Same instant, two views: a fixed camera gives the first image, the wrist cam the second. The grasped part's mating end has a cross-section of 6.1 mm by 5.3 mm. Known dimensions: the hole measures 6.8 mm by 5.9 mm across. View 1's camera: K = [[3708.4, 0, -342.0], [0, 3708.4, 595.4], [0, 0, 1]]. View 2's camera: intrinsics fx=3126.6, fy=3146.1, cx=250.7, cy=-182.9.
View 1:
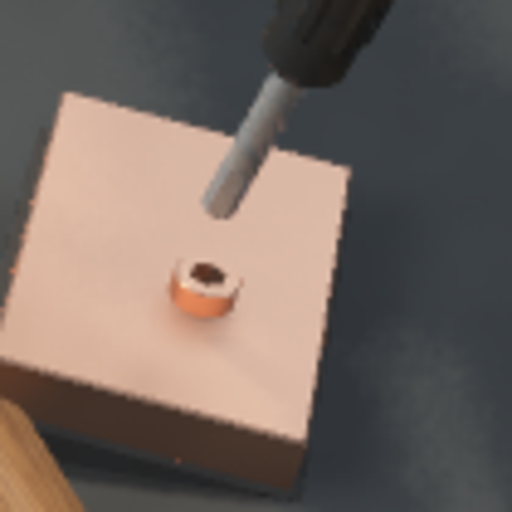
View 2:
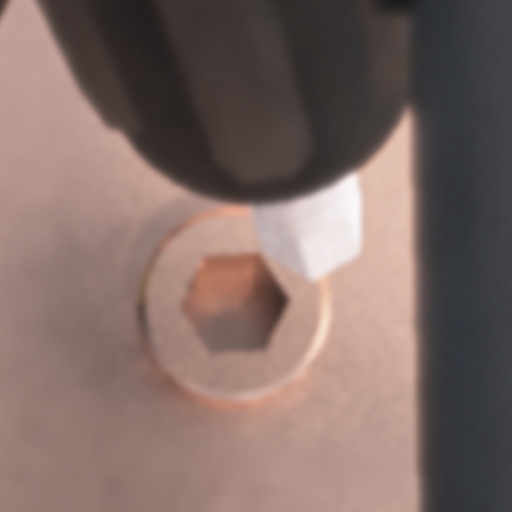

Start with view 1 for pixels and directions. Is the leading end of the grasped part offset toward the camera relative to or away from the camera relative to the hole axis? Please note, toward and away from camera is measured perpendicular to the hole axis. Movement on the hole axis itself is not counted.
Toward

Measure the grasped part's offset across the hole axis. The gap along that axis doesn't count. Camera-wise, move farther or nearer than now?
Farther

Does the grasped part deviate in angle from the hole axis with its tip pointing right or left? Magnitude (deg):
Left, 9 degrees
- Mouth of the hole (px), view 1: (208, 275)
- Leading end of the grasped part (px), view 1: (216, 209)
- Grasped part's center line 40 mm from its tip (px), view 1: (320, 26)
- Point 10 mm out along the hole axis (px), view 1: (223, 228)
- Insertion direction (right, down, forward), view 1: [-0.16, 0.72, 0.68]
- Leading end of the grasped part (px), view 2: (312, 228)
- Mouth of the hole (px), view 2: (234, 302)
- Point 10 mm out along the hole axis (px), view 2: (242, 277)
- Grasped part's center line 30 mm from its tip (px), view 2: (266, 70)
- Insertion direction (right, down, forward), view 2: [-0.05, 0.29, 0.95]
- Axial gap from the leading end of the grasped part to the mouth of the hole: 16 mm
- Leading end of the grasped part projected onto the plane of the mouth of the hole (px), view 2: (294, 271)
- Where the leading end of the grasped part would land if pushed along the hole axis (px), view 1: (192, 282)

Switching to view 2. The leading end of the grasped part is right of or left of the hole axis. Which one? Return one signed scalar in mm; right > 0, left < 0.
+4

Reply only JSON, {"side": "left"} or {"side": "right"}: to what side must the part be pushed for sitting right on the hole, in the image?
{"side": "left"}
